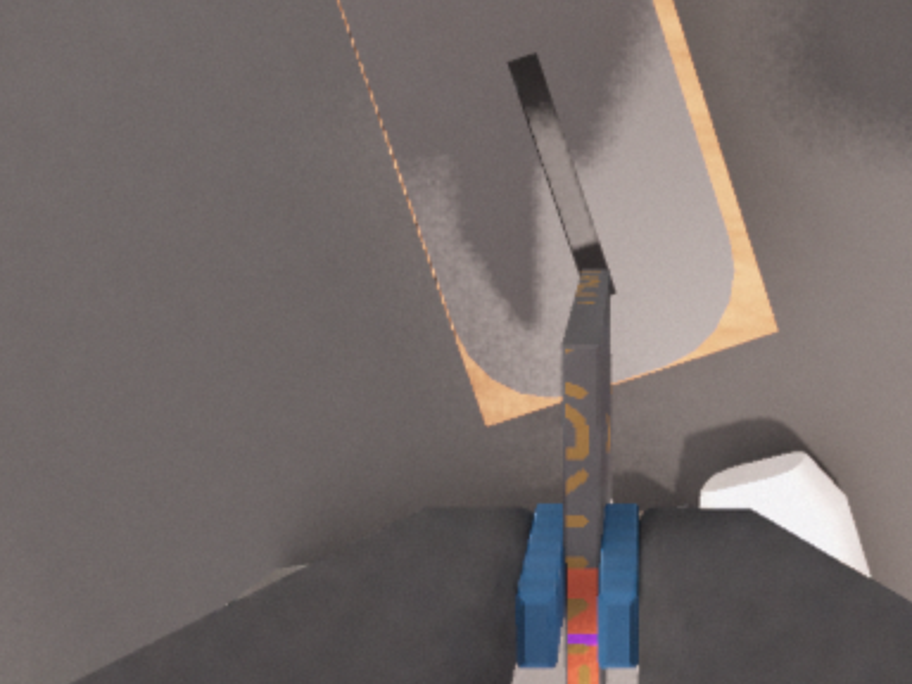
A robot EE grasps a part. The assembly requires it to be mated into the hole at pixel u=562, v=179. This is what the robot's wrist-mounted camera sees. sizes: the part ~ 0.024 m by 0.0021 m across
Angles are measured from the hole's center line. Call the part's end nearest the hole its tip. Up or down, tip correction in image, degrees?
Down 3°

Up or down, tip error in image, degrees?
Up 3°

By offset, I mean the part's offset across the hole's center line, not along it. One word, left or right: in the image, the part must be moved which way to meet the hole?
left

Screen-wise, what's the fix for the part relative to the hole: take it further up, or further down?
Take it further up on the screen.

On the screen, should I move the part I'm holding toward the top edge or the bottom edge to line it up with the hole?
top

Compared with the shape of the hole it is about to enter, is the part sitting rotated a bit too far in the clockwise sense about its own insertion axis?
Yes
